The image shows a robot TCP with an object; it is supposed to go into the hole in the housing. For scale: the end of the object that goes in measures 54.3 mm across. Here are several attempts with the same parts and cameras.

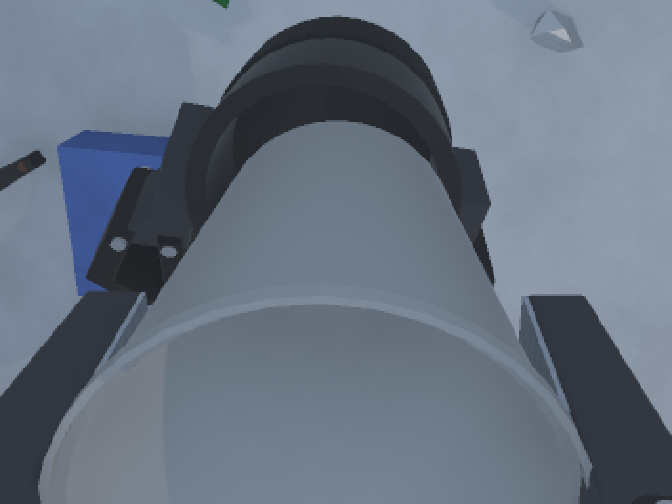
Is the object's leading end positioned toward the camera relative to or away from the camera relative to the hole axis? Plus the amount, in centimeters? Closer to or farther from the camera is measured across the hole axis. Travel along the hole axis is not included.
0.10 cm away
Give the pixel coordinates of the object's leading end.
(337, 227)
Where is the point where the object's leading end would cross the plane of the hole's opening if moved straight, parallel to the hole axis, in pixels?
(340, 203)

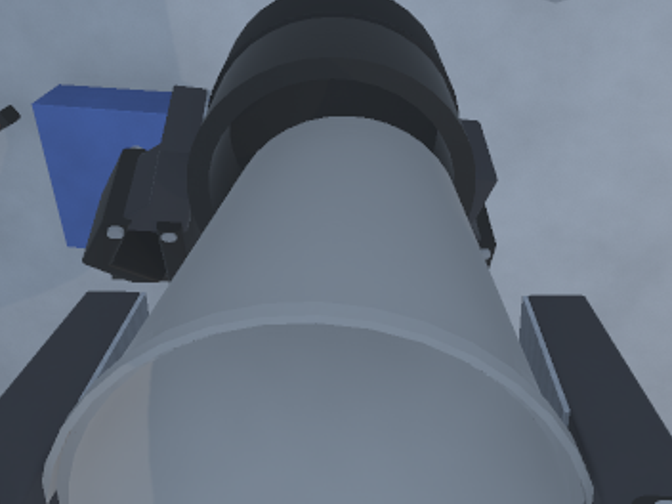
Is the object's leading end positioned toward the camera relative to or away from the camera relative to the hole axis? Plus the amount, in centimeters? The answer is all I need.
0.35 cm away
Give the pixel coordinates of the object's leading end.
(345, 221)
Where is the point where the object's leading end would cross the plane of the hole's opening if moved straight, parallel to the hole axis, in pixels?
(345, 201)
